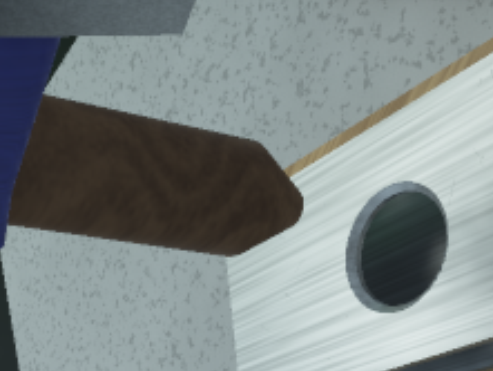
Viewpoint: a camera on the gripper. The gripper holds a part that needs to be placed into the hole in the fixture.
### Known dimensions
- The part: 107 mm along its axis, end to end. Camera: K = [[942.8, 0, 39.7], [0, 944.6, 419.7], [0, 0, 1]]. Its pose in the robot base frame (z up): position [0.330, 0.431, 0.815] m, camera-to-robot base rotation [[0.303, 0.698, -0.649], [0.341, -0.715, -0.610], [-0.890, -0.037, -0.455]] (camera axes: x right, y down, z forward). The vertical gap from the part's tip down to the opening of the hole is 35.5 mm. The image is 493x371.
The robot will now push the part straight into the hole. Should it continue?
No. Shift the part 5 mm down in the image. Then guide it straight in.

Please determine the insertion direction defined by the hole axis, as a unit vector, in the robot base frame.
[0.00, 0.00, -1.00]

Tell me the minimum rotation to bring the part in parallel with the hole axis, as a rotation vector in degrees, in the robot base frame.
[0, 0, 0]

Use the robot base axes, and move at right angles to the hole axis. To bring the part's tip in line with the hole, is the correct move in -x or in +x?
+x

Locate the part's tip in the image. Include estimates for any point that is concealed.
(289, 208)

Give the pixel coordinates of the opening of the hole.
(393, 247)

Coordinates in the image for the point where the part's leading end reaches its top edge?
(294, 188)

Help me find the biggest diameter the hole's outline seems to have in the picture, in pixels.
118

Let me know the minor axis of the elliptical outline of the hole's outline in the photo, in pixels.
86

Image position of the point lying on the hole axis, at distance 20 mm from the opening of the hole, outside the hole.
(333, 237)

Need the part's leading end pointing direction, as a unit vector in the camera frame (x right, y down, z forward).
[0.89, 0.04, 0.46]

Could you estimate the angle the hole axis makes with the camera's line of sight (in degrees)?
44

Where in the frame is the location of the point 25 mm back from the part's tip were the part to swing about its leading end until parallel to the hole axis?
(201, 192)

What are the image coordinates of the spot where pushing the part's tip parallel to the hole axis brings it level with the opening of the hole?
(400, 228)

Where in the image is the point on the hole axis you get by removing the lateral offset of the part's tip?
(283, 229)

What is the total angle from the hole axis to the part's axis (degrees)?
0
